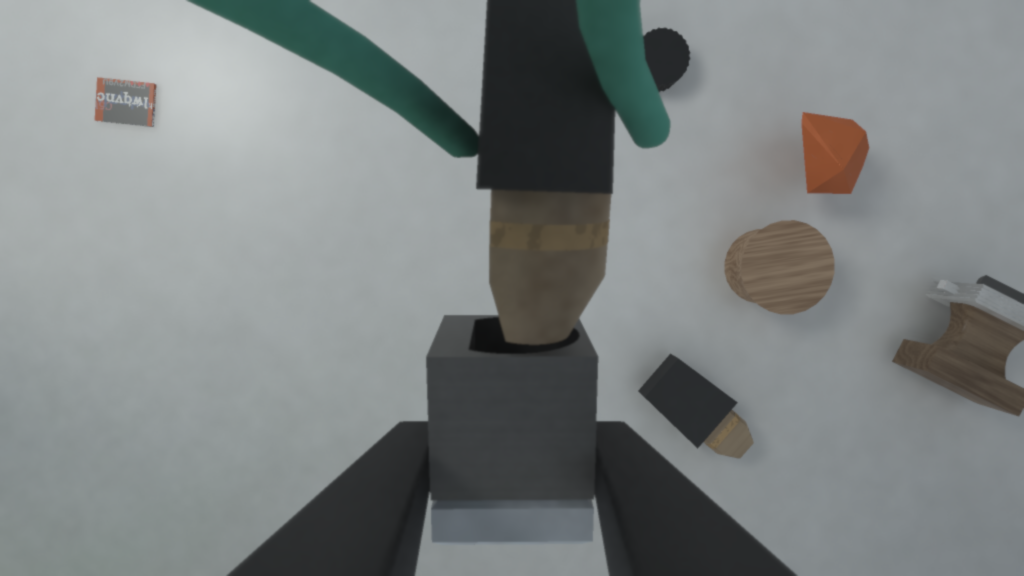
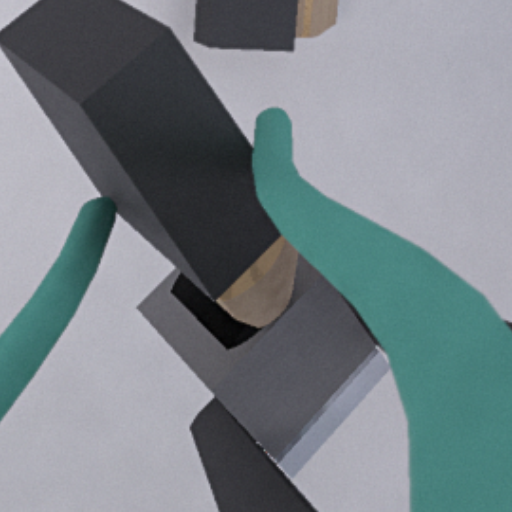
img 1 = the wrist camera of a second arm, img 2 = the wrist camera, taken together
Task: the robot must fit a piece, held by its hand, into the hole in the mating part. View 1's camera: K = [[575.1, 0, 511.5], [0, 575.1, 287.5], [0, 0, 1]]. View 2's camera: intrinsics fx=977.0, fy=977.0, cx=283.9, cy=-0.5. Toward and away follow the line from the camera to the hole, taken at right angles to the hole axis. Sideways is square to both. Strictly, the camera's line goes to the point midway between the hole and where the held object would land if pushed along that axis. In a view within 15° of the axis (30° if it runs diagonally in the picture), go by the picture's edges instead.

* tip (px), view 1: (528, 331)
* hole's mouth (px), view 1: (511, 333)
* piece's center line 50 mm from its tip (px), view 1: (542, 19)
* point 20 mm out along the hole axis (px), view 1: (511, 227)
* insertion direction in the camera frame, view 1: [0.00, 0.98, 0.20]
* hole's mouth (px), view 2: (226, 290)
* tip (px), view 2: (256, 294)
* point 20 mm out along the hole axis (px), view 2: (176, 228)
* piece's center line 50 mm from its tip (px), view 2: (129, 109)
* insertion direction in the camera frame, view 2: [0.42, 0.72, 0.56]
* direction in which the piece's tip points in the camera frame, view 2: [0.37, 0.73, 0.57]
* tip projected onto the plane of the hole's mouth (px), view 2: (263, 303)
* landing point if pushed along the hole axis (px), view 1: (527, 346)
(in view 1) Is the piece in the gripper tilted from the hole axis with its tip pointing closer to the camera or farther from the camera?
farther
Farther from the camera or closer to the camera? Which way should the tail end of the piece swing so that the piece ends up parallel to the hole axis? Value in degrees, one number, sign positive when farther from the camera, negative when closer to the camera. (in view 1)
1.8
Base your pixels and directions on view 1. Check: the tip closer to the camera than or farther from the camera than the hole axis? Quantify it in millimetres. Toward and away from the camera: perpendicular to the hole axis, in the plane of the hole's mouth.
closer, 8.7 mm
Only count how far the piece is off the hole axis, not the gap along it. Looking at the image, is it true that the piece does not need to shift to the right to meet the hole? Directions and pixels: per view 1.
Yes
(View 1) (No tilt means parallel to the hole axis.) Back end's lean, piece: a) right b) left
a
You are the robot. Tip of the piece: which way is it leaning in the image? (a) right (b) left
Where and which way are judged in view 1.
b
